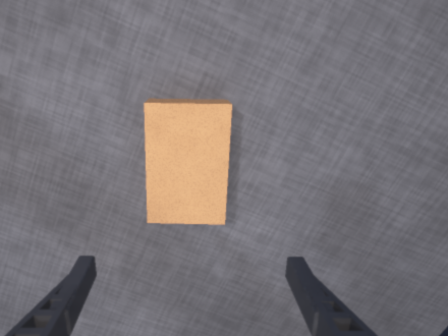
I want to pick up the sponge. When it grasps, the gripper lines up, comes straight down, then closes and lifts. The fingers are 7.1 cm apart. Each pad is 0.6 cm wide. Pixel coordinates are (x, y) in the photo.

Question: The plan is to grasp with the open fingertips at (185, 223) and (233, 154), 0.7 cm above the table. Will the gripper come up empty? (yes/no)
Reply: yes
